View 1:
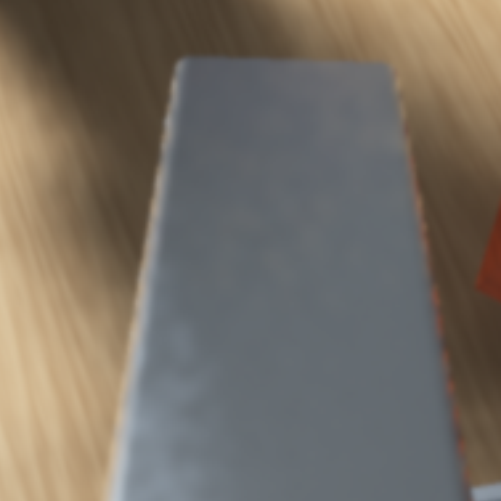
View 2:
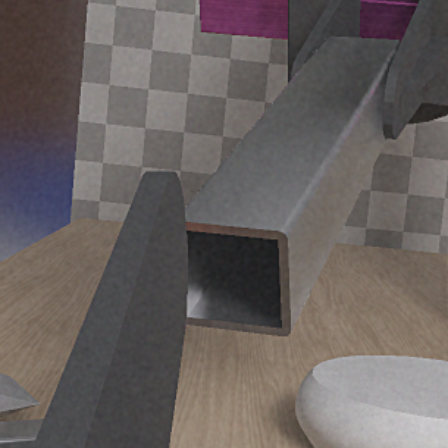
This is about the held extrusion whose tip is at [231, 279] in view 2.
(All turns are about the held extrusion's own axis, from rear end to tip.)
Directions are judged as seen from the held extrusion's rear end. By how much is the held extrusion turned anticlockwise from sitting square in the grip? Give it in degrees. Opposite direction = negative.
-2
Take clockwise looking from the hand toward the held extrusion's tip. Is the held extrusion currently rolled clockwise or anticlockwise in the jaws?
Clockwise
